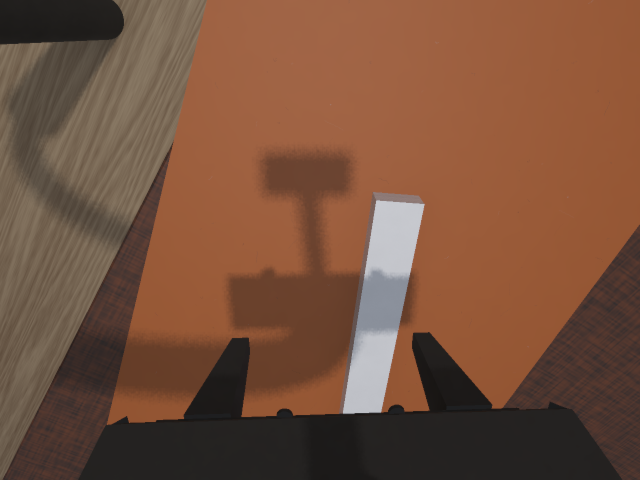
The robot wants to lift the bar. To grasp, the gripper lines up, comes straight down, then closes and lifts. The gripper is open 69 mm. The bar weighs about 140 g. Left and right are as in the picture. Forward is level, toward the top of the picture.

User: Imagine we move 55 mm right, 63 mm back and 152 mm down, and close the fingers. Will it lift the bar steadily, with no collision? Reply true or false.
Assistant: true

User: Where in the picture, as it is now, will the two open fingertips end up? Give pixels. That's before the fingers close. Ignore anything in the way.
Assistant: (345, 282) and (430, 279)

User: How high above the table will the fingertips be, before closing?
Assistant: 11 mm

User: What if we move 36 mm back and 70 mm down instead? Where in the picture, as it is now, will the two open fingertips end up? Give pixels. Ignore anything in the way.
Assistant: (266, 315) and (380, 312)

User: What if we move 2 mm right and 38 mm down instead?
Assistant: (262, 295) and (400, 291)

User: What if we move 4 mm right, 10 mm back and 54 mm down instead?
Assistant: (270, 294) and (396, 290)

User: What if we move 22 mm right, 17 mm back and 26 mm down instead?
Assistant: (301, 337) and (440, 333)

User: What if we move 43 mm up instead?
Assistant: (234, 427) and (440, 420)

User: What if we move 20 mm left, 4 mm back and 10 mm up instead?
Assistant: (198, 370) and (369, 364)

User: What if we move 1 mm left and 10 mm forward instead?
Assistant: (244, 325) and (411, 320)

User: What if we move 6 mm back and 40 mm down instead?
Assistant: (259, 303) and (393, 299)
